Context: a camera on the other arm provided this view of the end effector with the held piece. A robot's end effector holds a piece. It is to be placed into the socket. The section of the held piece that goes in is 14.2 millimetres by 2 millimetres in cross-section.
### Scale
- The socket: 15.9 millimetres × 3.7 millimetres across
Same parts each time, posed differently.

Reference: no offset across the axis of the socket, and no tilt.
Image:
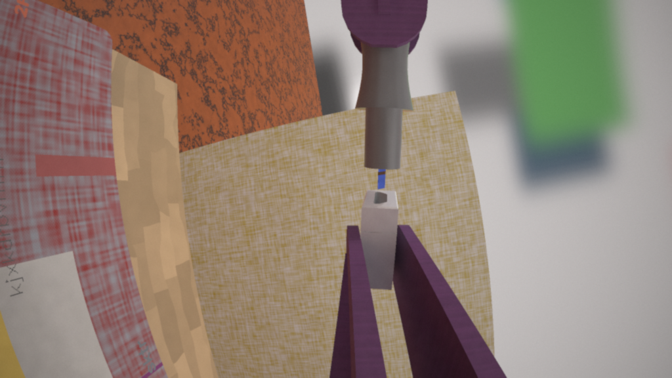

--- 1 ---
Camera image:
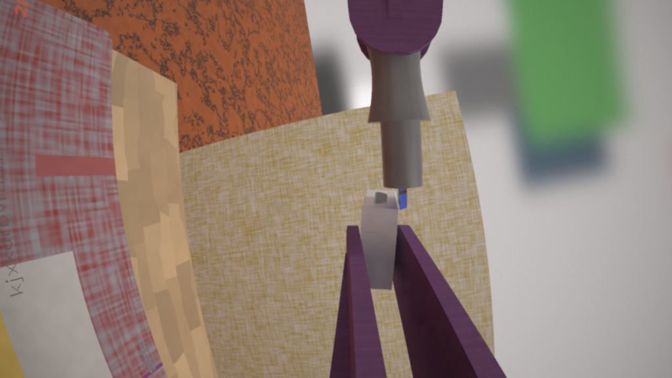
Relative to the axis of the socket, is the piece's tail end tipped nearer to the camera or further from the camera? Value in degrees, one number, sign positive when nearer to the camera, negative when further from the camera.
-1.2
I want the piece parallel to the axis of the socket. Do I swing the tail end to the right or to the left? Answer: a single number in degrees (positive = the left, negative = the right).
-4.9
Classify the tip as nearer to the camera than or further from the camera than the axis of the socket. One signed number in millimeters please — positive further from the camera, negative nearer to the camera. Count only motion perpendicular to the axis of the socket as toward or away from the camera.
-8
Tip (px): [402, 203]
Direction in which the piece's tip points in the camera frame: [0.06, 0.98, 0.16]

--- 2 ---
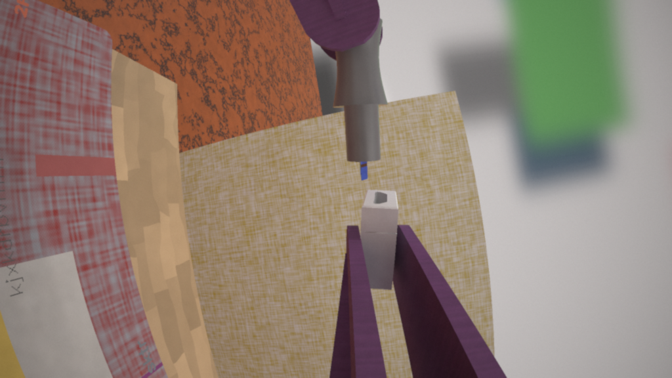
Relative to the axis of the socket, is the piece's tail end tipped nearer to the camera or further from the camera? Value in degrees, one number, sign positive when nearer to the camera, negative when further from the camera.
+1.8
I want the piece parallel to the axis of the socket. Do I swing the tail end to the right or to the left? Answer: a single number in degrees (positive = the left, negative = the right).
-4.2
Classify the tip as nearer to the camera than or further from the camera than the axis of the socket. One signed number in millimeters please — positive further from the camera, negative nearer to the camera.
+6
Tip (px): [363, 176]
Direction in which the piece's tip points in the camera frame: [0.06, 0.97, 0.22]

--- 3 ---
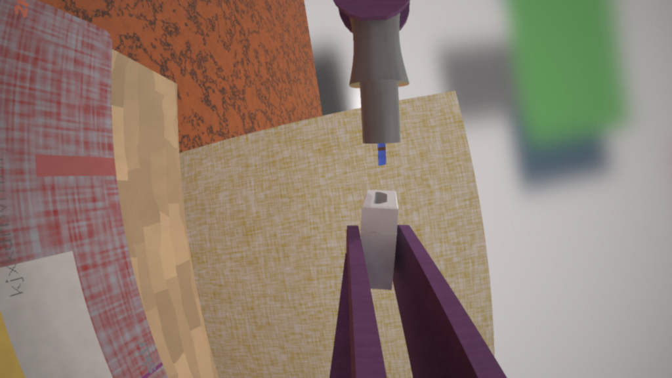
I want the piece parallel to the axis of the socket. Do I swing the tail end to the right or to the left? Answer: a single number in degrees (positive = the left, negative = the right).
-4.0
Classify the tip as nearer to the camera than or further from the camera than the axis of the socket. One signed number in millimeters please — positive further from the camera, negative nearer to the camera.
-3
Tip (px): [382, 162]
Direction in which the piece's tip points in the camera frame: [0.05, 0.98, 0.19]

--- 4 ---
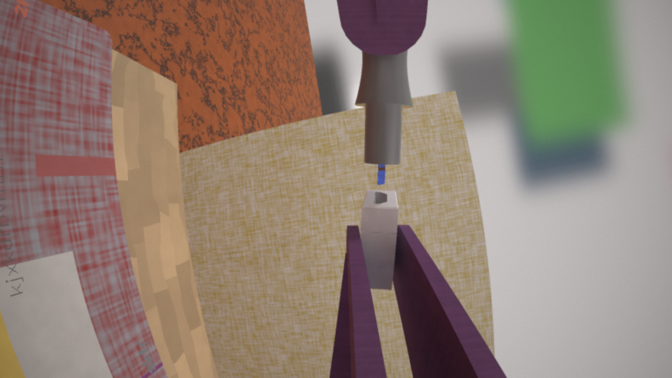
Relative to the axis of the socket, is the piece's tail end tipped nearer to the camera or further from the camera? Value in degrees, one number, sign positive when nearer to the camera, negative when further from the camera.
-0.6
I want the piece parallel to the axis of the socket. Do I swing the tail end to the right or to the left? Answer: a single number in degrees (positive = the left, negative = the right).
0.0
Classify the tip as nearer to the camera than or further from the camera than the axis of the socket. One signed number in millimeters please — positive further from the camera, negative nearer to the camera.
0
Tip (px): [381, 181]
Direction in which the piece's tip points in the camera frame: [-0.02, 0.98, 0.19]

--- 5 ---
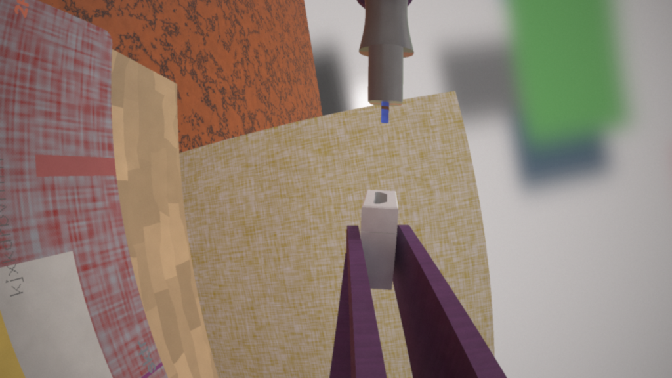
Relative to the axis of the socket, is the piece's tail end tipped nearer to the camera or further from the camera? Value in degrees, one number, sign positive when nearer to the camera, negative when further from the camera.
0.0
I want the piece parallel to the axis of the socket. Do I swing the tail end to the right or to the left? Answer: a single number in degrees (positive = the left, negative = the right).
0.0
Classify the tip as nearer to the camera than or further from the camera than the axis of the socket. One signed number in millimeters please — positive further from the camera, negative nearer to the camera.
+5
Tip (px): [385, 123]
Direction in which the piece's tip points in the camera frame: [-0.02, 0.98, 0.20]

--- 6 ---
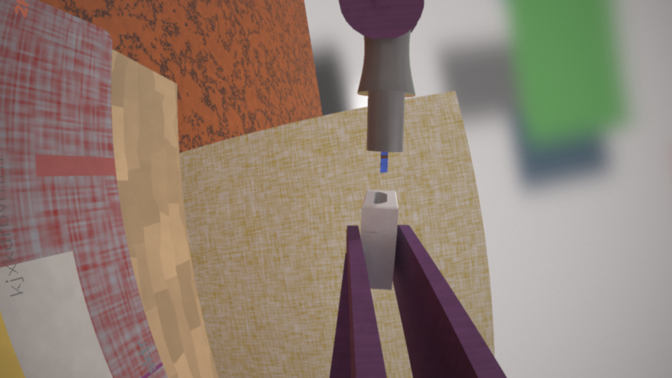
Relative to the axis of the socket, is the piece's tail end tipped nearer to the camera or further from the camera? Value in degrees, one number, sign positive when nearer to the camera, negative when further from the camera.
-0.4
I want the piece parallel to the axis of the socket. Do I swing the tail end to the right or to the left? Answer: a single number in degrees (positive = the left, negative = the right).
0.0
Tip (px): [383, 169]
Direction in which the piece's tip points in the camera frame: [-0.02, 0.98, 0.19]

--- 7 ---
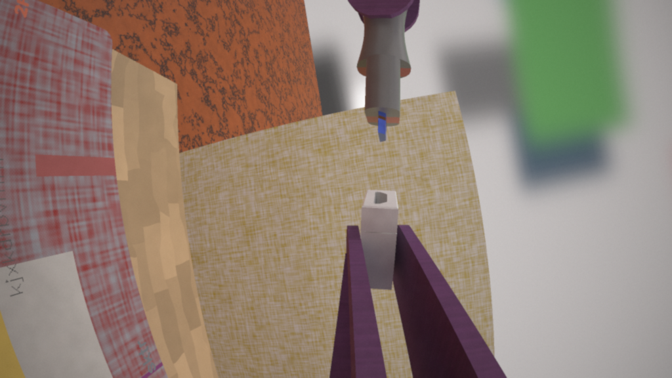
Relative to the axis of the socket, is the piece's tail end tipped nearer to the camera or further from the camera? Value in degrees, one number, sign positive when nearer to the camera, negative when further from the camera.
-13.6
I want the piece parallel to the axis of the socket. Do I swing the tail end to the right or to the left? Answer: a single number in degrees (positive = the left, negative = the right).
+0.1
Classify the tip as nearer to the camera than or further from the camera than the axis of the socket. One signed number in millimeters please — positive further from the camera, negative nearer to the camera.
+2
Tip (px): [382, 137]
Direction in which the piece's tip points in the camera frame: [-0.06, 1.00, -0.04]
